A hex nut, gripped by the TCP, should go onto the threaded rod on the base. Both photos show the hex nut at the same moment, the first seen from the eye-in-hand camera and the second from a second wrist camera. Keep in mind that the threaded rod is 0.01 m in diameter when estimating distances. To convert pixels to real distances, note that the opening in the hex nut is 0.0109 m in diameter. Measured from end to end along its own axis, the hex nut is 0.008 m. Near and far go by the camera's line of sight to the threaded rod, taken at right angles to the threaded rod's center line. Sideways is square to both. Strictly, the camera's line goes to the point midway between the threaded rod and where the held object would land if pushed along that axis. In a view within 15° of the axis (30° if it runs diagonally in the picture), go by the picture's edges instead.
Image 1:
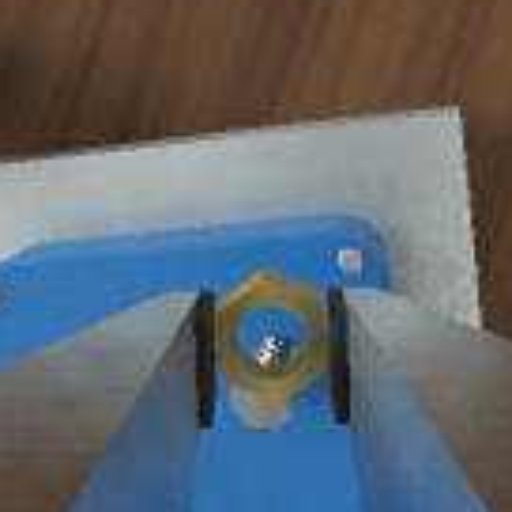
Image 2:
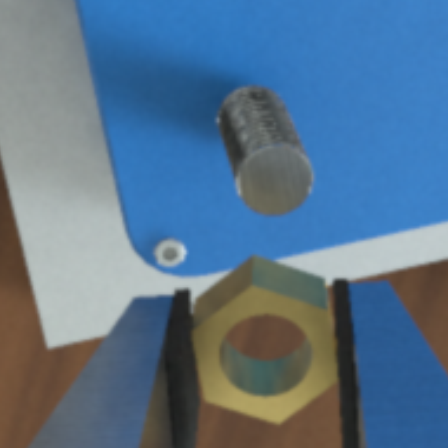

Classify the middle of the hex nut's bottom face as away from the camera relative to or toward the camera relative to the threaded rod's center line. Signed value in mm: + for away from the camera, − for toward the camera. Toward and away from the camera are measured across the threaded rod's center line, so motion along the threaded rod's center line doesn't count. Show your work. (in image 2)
Image 2: leading end at x=266, y=321, threaded rod at x=275, y=181
Image 1: leading end at x=271, y=327, threaded rod at x=260, y=402
Let g be the gap along the axis, d the offset away from image 2's camera, and s the offset to the right in image 2
s ≈ -6.3 mm
In image 2 it looks 15.6 mm out along the axis: 0.4 g + 0.91 d + 0.04 s = 15.6
In image 1 it looks -10.9 mm out along the axis: 0.35 g - 0.75 d + 0.56 s = -10.9
Solving: g = 8.4 mm, d = 13.7 mm
Answer: 13.7
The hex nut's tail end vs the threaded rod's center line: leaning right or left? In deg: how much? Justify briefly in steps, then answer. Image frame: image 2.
Leading end at x=266, y=321
10 mm back along its center line: x=265, y=362
If it were straight, that would be at x=277, y=361
The difference has a component of 11.8 px left
At about 8.69 px/mm, that's 11.8 / 8.69 = 1.4 mm
Its tail end leans asin(1.4 / 10) = 8° that way, so its leading end points right
Answer: 8° left
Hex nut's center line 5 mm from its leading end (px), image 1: x=271, y=336
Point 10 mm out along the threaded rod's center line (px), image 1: x=251, y=423
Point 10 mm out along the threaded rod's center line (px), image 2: x=287, y=213
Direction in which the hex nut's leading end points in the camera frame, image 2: [-0.05, -0.31, 0.95]
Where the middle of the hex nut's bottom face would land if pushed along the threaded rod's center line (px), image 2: x=257, y=290
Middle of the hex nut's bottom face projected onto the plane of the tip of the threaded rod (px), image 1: x=278, y=314
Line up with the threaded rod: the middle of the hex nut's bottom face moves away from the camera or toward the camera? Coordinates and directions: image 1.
Away
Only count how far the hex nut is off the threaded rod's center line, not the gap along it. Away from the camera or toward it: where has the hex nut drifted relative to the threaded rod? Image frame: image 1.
Toward it
